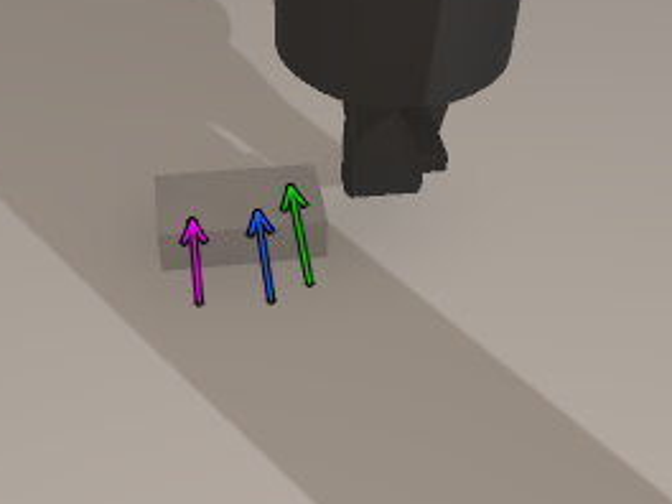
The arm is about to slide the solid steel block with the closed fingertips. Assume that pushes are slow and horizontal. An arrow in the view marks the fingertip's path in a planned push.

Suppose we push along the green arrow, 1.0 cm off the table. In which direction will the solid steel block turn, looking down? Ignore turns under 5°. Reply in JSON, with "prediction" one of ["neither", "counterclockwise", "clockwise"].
{"prediction": "counterclockwise"}
